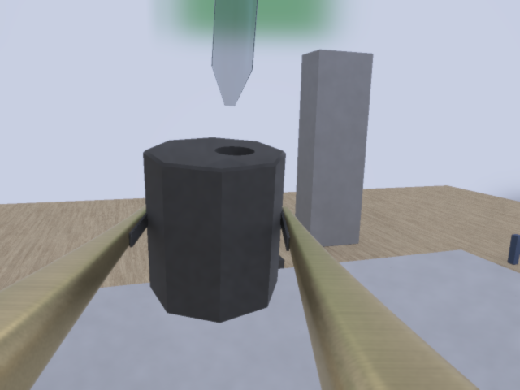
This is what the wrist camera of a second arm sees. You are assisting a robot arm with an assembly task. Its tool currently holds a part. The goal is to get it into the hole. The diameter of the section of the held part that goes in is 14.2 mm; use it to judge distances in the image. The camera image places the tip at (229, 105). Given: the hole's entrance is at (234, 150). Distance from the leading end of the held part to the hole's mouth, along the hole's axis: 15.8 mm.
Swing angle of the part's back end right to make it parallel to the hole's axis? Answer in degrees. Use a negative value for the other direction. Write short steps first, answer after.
Tip at (229, 105)
30 mm back along its center line: (235, 13)
If it were straight, that would be at (231, 11)
The difference has a component of 4.1 px right
At about 3.05 px/mm, that's 4.1 / 3.05 = 1.3 mm
Its back end leans asin(1.3 / 30) = 2° that way, so its tip points left
=> -2
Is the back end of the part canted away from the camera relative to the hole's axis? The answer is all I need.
yes
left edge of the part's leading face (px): (224, 105)
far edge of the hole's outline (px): (234, 146)
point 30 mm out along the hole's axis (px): (237, 63)
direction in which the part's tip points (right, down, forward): [-0.08, 0.97, 0.22]
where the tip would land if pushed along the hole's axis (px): (228, 150)
